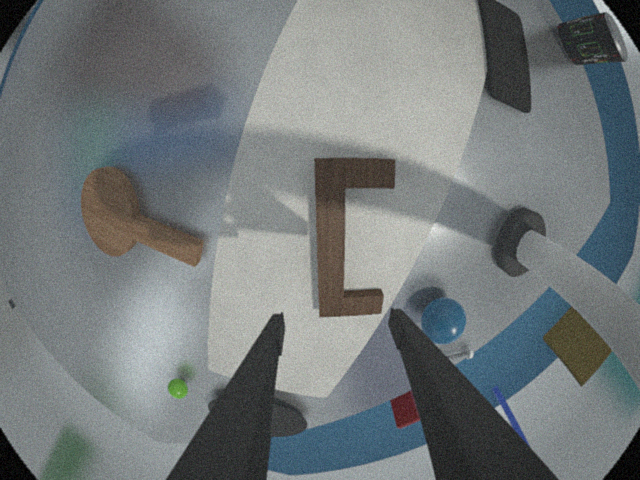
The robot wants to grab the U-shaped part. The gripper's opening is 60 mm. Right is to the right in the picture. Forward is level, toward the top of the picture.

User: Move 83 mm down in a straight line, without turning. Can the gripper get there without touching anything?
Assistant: Yes
